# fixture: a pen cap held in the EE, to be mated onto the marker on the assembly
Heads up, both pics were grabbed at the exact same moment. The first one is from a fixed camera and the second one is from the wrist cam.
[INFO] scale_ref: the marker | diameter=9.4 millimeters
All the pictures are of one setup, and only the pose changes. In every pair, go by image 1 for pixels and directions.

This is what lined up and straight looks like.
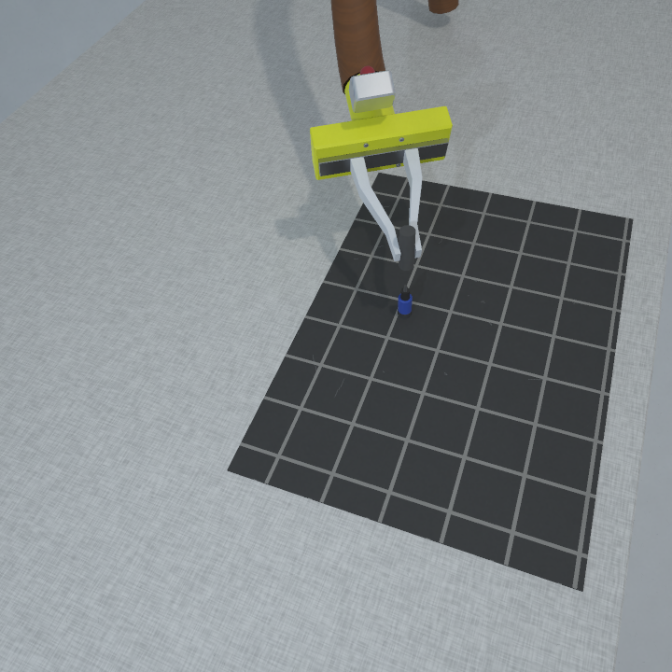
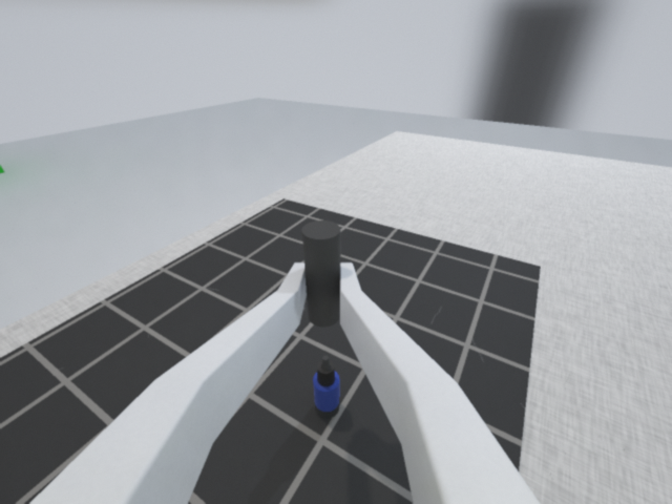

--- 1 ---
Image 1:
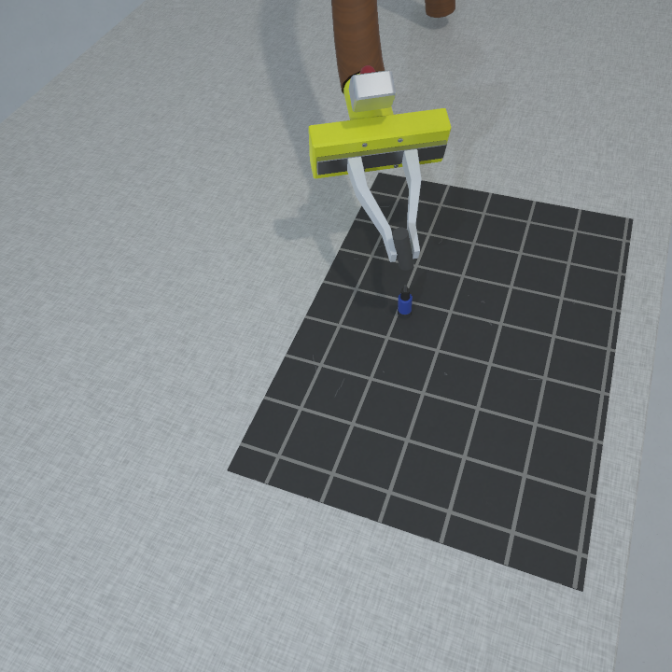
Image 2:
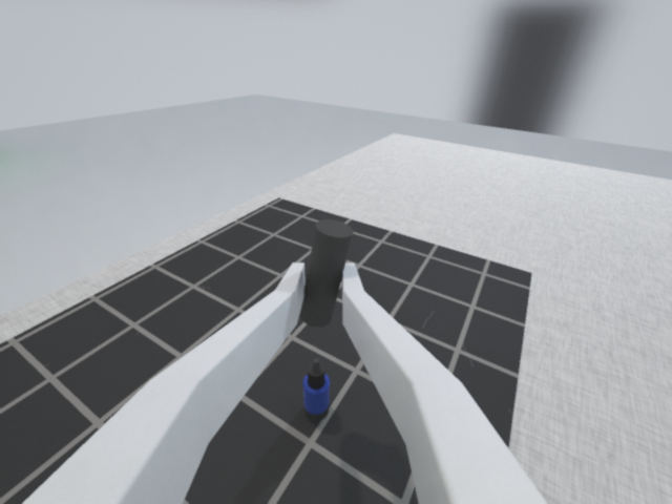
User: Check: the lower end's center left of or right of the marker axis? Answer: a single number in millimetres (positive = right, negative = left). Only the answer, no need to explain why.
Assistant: 0.0

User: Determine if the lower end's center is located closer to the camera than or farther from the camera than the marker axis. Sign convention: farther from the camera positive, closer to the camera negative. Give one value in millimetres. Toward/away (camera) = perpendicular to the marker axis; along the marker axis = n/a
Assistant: -0.2

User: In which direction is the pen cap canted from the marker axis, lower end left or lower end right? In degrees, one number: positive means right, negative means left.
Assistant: 8
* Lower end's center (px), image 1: (406, 264)
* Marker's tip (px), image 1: (405, 285)
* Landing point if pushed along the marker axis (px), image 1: (405, 285)
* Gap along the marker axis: 29.9 mm

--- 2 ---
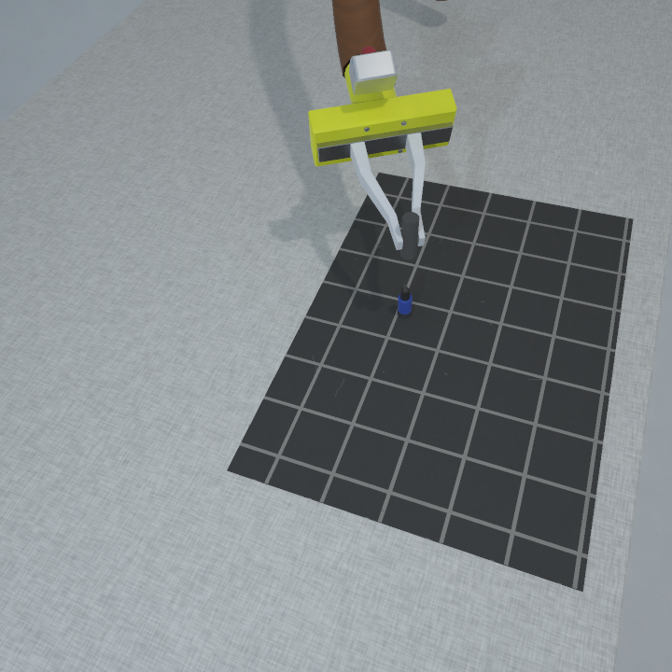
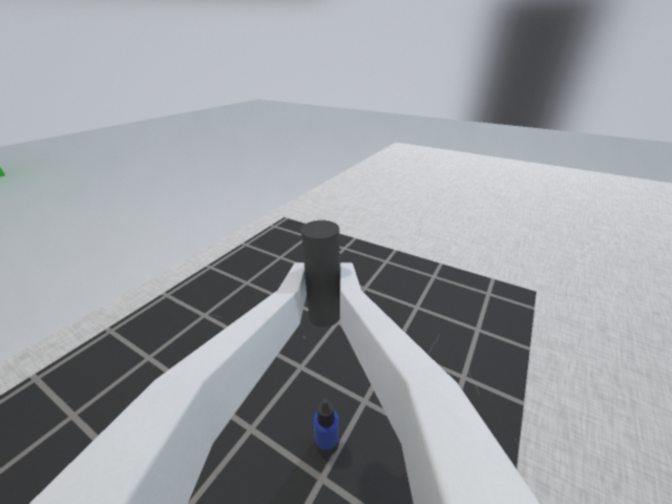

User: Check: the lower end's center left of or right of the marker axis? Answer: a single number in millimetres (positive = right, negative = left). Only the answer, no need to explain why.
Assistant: 1.6

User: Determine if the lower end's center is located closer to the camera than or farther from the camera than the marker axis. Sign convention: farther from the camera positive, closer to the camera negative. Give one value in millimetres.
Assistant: -8.0

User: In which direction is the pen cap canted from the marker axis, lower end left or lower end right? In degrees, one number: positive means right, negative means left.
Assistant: -1
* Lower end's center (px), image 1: (408, 254)
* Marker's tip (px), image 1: (405, 285)
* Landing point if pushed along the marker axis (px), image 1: (407, 292)
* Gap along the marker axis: 51.5 mm

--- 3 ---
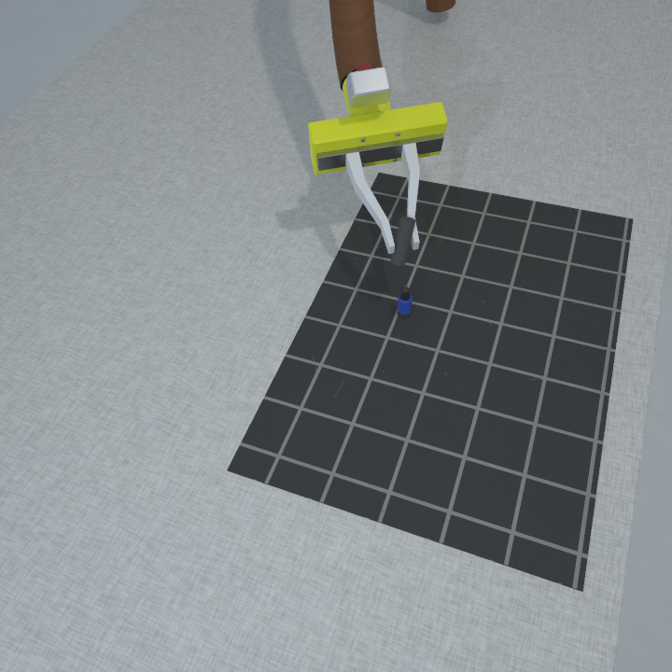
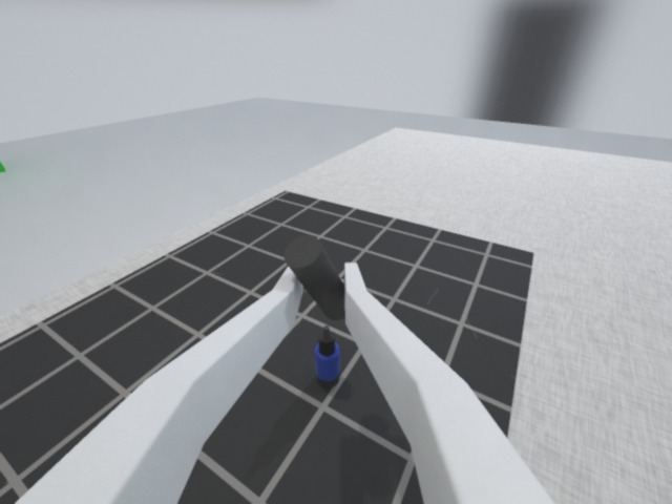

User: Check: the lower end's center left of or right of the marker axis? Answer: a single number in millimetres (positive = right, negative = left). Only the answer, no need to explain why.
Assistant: -8.2

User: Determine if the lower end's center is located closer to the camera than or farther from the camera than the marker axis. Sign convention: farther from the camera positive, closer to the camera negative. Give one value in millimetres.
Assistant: 7.5

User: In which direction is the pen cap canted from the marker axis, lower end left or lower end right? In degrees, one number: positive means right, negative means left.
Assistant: -11
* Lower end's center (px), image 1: (397, 262)
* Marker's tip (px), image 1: (405, 285)
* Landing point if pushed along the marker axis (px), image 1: (397, 279)
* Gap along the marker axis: 23.8 mm
